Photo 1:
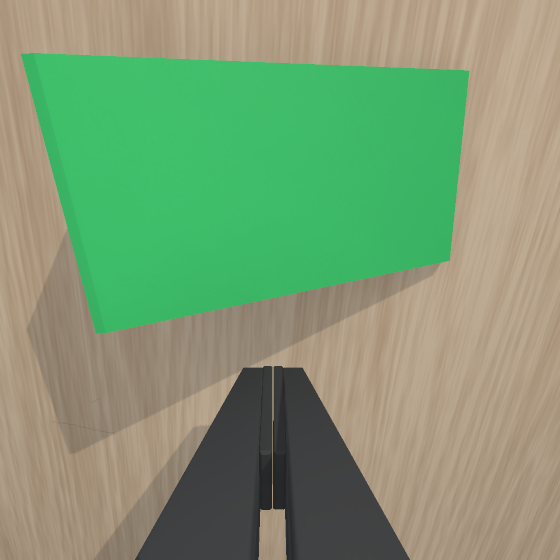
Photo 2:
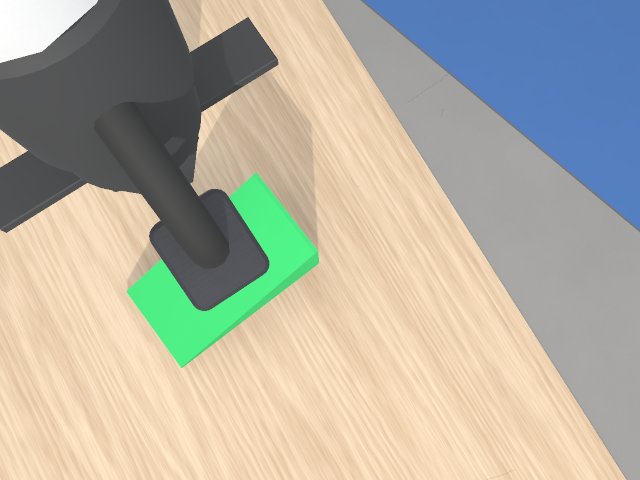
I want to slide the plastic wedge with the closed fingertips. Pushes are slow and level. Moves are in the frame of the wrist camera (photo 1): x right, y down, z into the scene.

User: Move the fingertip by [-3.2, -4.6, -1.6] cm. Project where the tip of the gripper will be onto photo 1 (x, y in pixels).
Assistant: [130, 206]

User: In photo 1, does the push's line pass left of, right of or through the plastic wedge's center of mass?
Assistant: Left of it

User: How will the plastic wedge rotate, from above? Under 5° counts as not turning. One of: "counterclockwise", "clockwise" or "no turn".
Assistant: clockwise
